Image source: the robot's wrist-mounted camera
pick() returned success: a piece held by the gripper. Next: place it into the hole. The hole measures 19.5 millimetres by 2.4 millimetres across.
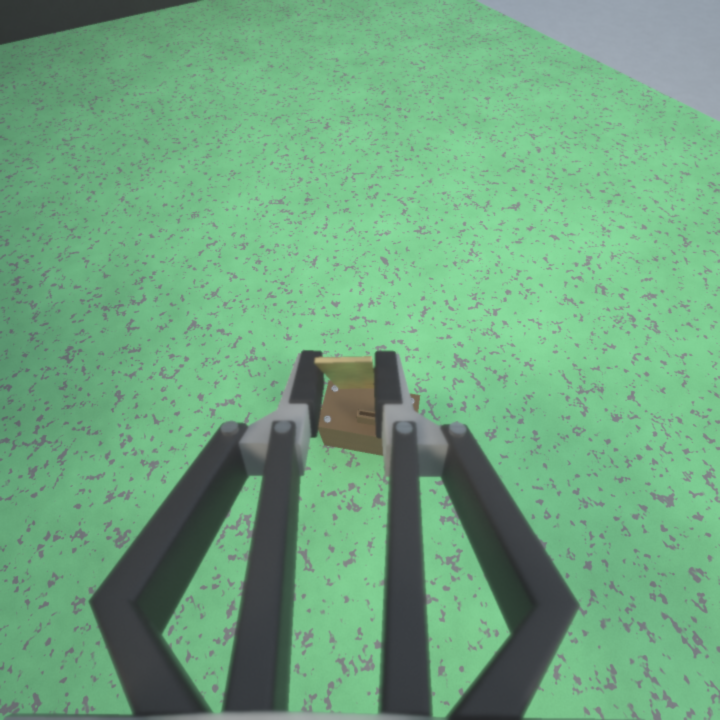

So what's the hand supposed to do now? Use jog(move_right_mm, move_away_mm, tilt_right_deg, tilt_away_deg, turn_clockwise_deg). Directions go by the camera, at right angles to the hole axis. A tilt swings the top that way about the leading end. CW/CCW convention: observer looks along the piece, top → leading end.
jog(9.6, -1.2, 3, 17, 10)
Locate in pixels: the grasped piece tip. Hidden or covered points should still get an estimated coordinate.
(357, 386)
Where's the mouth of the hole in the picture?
(375, 415)
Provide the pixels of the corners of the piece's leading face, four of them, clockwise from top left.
(338, 384), (376, 384), (376, 388), (338, 389)
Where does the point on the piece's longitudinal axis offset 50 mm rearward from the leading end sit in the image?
(347, 367)
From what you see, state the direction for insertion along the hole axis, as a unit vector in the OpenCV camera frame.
[0.02, 0.49, 0.87]
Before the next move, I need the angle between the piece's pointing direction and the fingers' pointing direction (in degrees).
47°
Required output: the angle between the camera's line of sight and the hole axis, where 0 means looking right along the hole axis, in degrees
21°
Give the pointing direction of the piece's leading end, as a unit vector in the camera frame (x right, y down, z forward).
[0.07, 0.21, 0.97]
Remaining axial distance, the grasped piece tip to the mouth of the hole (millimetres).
37.7 mm
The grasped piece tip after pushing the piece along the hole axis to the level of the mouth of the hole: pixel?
(359, 413)
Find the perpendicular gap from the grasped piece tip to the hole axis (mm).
9.7 mm
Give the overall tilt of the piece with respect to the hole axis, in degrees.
17°
